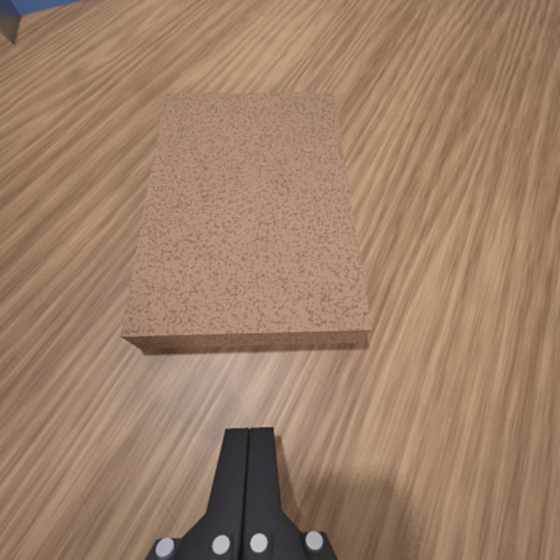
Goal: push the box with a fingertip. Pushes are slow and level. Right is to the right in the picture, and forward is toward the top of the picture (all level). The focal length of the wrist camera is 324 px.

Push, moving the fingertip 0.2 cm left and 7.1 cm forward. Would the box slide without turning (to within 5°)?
Yes
